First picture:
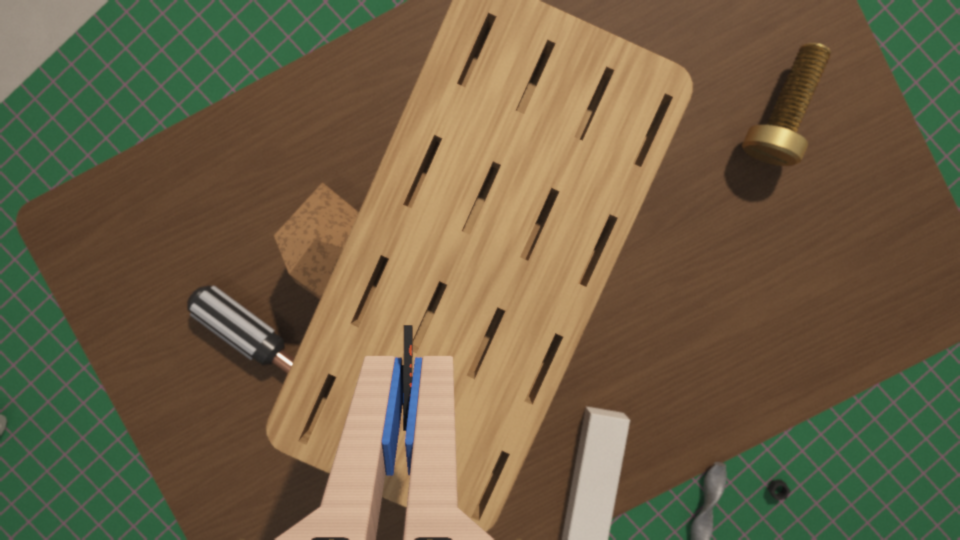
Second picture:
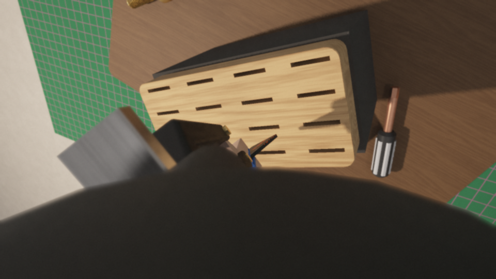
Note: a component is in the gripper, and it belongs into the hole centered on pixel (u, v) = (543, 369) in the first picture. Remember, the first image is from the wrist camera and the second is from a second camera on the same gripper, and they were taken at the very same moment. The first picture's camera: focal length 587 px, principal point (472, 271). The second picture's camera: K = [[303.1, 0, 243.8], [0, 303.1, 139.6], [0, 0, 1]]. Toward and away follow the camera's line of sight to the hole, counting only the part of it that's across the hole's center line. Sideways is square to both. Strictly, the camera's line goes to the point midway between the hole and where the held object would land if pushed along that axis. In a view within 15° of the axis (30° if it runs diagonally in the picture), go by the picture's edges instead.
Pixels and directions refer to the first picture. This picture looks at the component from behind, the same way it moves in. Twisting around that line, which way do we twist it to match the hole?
Clockwise.
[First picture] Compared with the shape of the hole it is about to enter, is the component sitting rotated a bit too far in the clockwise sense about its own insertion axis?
No
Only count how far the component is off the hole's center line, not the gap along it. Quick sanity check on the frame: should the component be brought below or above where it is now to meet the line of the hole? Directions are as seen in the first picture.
Below
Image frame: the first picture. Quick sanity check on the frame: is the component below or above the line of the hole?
Above
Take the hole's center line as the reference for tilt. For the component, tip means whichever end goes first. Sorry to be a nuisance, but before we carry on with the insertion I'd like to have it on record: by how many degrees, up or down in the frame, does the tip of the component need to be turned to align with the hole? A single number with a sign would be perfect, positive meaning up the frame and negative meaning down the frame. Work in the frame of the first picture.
+9°
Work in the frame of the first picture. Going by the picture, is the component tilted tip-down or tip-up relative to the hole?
tip-down
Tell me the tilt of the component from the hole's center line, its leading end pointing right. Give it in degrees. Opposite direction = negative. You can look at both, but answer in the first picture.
-6
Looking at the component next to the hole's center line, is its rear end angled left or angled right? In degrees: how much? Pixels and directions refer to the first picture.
Right, 6°
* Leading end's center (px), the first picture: (408, 370)
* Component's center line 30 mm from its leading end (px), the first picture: (407, 376)
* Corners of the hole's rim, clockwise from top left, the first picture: (555, 332), (563, 336), (532, 405), (524, 401)
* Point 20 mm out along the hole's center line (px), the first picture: (552, 382)
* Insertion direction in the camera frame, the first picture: [0.00, -0.04, 1.00]
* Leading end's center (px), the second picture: (264, 141)
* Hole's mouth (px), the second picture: (249, 72)
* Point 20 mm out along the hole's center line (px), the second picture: (236, 81)
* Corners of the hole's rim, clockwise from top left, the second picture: (233, 73), (264, 67), (265, 72), (234, 77)
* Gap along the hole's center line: 27.1 mm
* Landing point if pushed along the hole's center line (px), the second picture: (278, 124)
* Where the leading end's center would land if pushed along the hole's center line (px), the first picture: (417, 353)
